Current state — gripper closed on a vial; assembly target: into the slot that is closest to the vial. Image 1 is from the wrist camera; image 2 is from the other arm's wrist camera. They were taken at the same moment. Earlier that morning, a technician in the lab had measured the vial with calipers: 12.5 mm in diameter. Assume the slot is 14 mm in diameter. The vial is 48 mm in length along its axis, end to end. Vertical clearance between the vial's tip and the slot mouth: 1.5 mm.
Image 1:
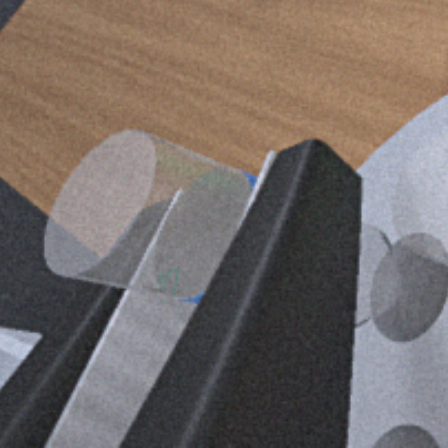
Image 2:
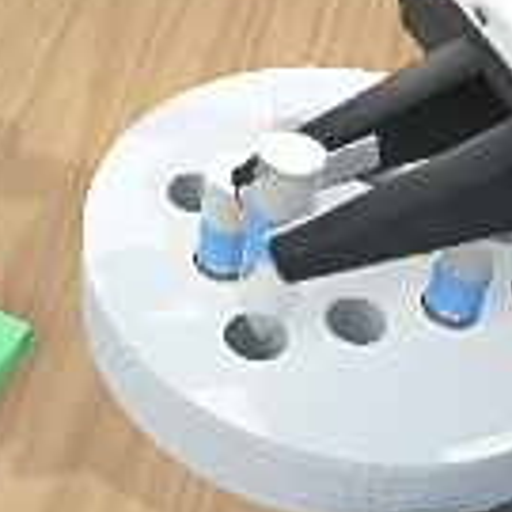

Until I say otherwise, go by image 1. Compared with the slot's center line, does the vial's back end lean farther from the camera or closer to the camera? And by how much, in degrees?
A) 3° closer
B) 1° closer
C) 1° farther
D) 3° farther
A

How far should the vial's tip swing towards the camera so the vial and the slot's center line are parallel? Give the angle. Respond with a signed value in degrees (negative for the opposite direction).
+3

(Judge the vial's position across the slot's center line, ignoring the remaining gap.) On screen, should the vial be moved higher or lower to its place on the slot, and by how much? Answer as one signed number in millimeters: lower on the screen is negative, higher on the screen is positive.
+1 mm

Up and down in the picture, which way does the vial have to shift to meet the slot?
Up

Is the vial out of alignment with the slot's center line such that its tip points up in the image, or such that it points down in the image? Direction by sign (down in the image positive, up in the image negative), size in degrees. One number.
-1

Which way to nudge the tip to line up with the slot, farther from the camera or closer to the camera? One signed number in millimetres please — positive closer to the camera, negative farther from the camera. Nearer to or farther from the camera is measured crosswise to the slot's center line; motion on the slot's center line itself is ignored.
0

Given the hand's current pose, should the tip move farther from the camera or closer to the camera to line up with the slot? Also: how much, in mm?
0 mm
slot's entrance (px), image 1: [409, 285]
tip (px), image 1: [401, 289]
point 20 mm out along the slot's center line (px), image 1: [312, 252]
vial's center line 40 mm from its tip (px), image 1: [172, 220]
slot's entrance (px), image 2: [256, 336]
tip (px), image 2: [261, 332]
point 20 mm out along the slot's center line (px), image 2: [267, 270]
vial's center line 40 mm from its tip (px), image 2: [287, 185]
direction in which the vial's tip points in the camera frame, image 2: [-0.05, 0.58, 0.82]
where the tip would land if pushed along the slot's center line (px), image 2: [260, 336]
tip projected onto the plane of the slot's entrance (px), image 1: [407, 292]
